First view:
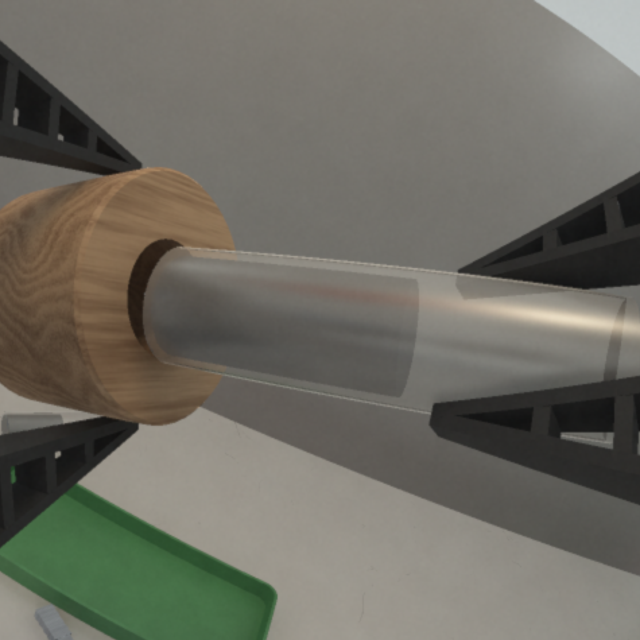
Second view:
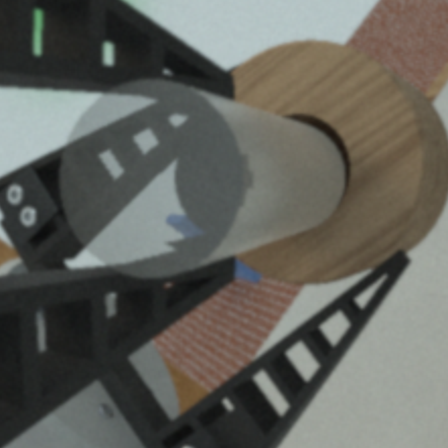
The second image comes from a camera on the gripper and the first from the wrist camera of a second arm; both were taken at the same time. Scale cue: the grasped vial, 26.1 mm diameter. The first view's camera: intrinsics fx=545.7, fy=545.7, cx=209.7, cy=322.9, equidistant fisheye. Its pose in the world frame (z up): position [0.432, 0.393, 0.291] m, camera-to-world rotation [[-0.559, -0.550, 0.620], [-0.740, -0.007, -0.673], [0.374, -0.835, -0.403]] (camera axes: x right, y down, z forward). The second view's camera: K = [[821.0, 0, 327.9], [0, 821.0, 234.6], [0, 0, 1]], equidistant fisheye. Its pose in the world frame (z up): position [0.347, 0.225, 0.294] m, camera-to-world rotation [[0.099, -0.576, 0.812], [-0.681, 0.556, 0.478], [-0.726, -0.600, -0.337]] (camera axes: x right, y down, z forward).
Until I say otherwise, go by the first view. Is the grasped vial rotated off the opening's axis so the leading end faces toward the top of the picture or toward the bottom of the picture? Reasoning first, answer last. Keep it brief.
Leading end at [174, 305]
50 mm back along its center line: [401, 337]
If it were straight, that would be at [397, 310]
The difference has a component of 27.6 px toward the bottom of the picture
At about 5.52 px/mm, that's 27.6 / 5.52 = 5.0 mm
Its tail end leans asin(5.0 / 50) = 6° that way, so its leading end points toward the top of the picture
Final answer: Up
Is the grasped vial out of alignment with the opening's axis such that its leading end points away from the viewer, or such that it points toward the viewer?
Toward
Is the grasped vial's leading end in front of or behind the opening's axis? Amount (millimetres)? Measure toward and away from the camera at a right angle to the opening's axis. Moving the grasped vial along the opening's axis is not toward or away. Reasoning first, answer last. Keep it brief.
The first view: leading end at [174, 305], opening at [168, 298]
The second view: leading end at [291, 177], opening at [296, 169]
Let g be the gap along the axis, d the offset away from the first view's camera, and s the offset downward in the first view
s ≈ 1.5 mm
In the first view it looks 1.3 mm out along the axis: 0.78 g + 0.63 d = 1.3
In the second view it looks 1.0 mm out along the axis: 0.33 g - 0.69 d - 0.64 s = 1.0
Solving: g = 2.9 mm, d = -1.5 mm
Final answer: In front, 1.5 mm
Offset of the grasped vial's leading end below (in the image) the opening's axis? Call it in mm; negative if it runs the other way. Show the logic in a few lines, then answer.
Leading end at [174, 305], opening at [168, 298]
Gap along the axis ≈ 2.9 mm
Pushed straight in, it lands at [164, 305]
Its miss has a component of 6.4 px toward the bottom of the picture
Scale that way ≈ 4.42 px/mm
Offset = 6.4 / 4.42 = 1.4 mm
Final answer: +1.4
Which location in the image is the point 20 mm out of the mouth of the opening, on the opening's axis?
[243, 299]
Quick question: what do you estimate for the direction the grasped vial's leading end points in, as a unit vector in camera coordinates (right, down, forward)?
[-0.87, -0.13, 0.48]
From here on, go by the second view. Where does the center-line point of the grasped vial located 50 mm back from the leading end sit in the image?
[234, 177]
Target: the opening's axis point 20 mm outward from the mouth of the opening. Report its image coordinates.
[266, 167]
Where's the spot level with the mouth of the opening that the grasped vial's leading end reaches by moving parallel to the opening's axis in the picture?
[295, 177]
